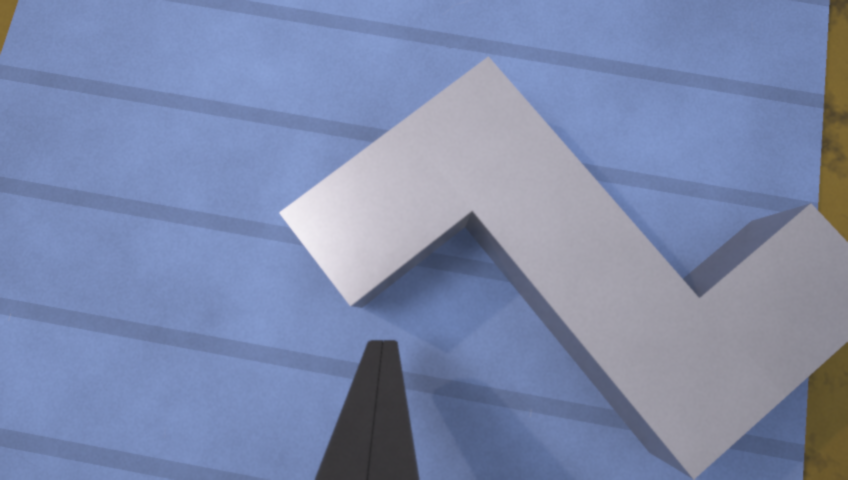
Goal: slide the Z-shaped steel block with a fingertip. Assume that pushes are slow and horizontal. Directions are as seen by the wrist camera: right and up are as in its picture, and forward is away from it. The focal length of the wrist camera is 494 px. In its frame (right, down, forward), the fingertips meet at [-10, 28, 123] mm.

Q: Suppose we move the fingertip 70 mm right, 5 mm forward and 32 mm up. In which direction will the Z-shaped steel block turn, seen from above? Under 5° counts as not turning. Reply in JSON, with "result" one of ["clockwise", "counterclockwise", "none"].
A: {"result": "none"}
